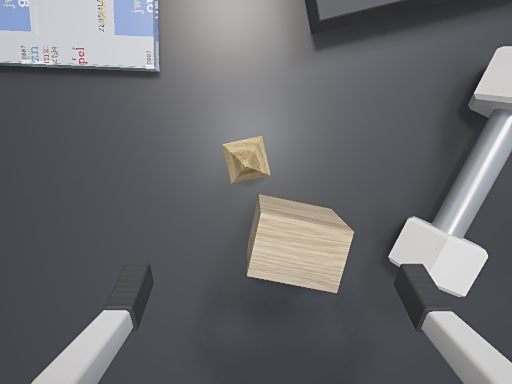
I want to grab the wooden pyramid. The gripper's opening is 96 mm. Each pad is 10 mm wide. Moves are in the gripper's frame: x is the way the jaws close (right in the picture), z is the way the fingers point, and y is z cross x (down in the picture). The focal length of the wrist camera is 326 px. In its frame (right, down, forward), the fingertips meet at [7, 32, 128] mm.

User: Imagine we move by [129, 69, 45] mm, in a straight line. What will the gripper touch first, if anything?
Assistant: Nothing
